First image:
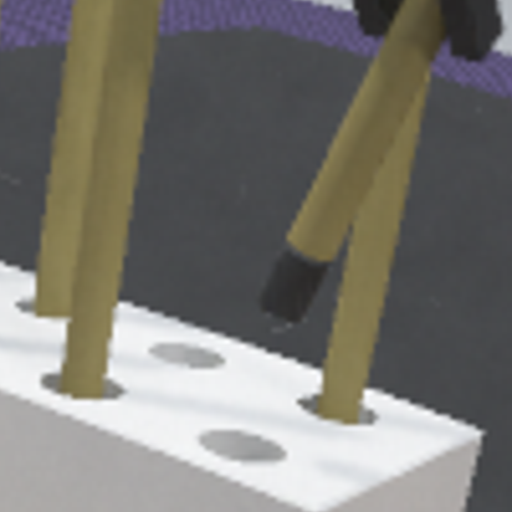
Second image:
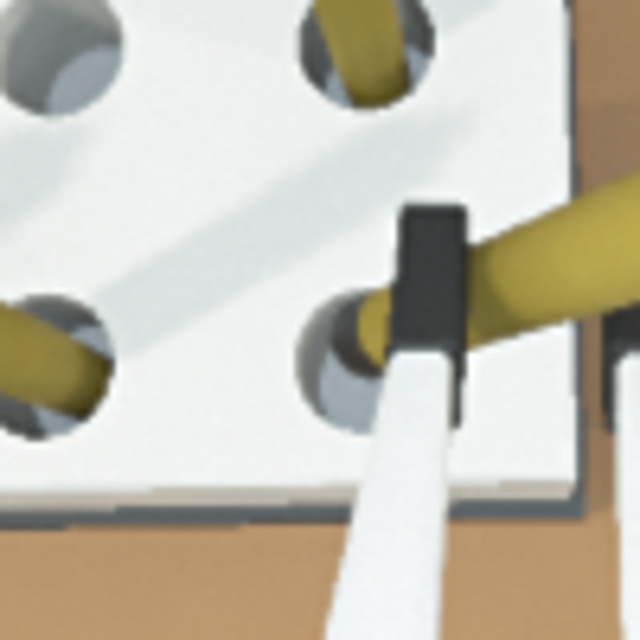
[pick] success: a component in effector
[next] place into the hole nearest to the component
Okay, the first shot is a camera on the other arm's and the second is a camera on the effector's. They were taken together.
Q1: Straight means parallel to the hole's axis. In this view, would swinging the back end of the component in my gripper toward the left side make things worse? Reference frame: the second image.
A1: No
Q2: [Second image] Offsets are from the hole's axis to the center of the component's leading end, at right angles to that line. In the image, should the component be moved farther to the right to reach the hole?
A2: No
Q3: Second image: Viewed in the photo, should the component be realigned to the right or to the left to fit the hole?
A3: Left
